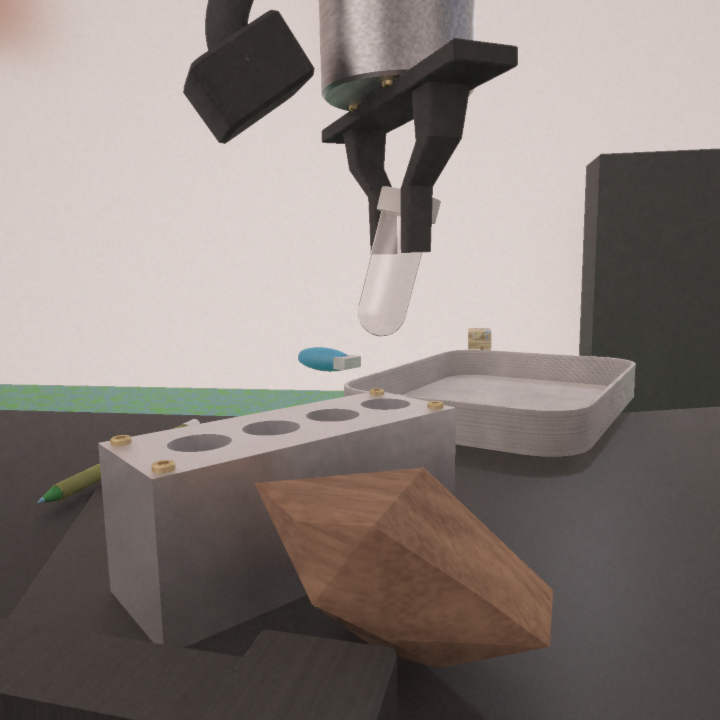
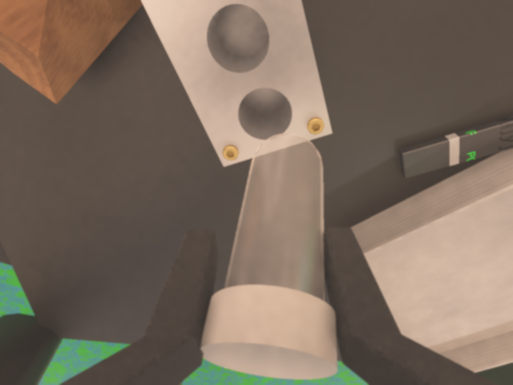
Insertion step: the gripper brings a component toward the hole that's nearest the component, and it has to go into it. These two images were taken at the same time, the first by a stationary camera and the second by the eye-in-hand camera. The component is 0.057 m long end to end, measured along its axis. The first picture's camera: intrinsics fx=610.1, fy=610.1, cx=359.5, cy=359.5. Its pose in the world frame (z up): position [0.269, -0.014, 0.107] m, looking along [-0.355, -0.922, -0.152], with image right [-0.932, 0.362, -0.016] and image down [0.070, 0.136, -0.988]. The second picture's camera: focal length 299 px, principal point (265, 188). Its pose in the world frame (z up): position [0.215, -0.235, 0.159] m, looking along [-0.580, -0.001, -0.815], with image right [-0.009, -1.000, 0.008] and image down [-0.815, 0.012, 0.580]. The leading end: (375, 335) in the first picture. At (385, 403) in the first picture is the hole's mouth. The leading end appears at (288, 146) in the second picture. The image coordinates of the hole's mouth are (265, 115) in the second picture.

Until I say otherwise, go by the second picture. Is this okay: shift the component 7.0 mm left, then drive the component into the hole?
Not yet. Swing the component's tail end 8° right and 12° closer to the camera, pivoting on its leading end. Then make that move, and slide it straight in.
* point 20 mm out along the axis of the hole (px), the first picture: (385, 354)
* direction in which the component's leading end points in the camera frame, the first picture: [-0.24, 0.95, 0.19]
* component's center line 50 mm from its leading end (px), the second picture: (271, 320)
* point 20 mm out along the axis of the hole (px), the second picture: (265, 138)
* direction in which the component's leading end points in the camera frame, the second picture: [0.12, -0.74, 0.66]
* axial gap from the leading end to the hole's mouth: 27.4 mm
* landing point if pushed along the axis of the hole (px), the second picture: (283, 112)
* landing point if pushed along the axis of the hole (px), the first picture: (376, 400)

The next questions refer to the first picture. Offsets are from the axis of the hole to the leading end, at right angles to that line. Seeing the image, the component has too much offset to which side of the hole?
The left

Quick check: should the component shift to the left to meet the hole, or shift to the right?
It should shift to the right.
